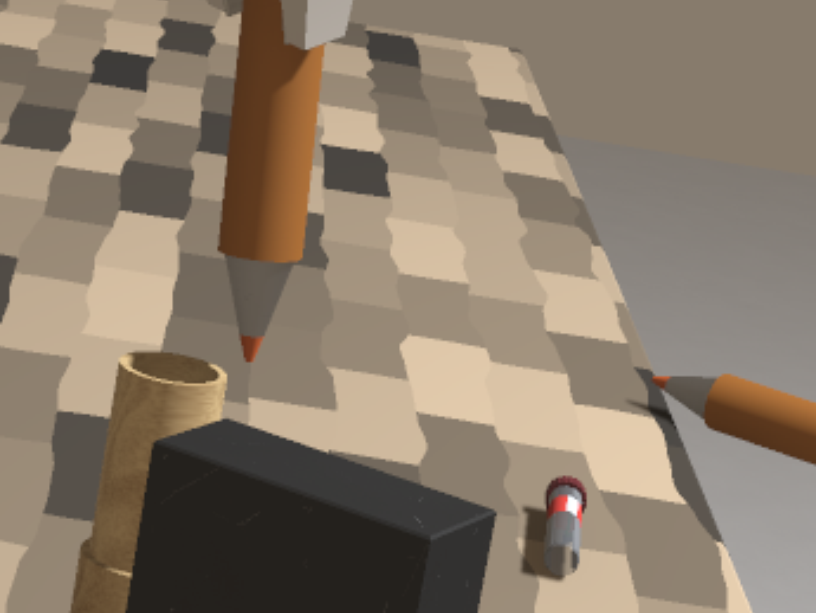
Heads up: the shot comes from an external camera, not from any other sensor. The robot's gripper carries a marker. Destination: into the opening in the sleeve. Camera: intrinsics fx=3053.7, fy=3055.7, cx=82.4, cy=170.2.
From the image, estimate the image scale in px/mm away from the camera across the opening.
1.3

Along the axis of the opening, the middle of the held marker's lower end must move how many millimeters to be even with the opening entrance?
1.7 mm

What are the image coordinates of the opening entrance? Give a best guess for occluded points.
(173, 368)

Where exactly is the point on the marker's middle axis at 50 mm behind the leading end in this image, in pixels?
(271, 140)

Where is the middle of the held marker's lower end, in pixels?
(249, 361)

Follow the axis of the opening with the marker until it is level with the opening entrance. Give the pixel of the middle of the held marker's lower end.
(247, 368)

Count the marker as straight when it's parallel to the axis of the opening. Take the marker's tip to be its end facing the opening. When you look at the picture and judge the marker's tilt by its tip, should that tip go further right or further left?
The tip should go further left.

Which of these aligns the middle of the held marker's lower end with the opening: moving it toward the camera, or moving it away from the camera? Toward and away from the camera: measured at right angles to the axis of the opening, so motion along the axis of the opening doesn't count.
Toward

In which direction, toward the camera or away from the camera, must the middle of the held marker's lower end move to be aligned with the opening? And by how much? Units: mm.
Toward, 10.2 mm

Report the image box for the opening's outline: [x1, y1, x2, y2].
[127, 353, 219, 383]

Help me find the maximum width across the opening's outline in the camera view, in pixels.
93 px

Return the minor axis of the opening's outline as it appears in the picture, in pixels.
26 px

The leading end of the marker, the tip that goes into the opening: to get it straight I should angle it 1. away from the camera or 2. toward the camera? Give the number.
1

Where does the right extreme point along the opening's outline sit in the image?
(219, 376)
